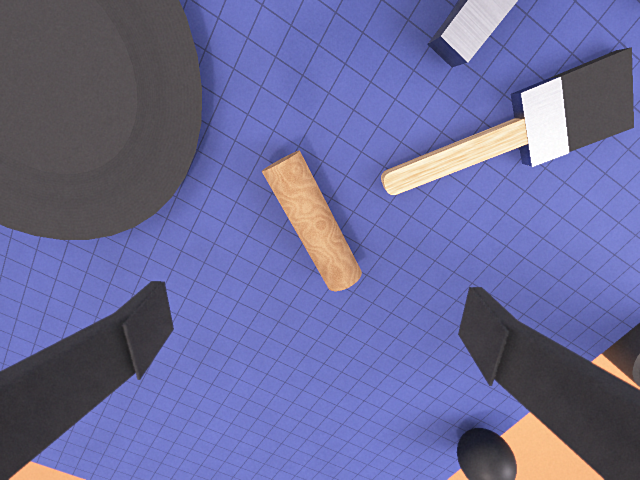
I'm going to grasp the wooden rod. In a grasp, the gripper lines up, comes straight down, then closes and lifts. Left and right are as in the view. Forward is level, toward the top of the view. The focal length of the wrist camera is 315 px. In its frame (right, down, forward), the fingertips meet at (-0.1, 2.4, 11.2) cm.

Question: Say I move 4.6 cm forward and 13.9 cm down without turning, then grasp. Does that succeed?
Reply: No

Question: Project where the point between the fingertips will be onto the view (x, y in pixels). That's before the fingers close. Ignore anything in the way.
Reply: (319, 138)

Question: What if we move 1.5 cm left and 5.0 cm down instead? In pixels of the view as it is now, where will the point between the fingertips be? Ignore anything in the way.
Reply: (288, 249)

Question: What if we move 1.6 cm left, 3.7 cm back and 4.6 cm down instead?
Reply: (288, 315)

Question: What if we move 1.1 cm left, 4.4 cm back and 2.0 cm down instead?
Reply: (293, 361)

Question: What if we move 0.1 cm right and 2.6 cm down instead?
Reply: (320, 273)

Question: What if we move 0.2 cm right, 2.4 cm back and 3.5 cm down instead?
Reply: (321, 309)

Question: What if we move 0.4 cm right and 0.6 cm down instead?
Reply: (328, 299)

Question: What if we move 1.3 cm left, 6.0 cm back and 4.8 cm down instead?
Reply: (296, 347)

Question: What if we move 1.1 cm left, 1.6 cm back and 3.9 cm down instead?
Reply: (294, 289)
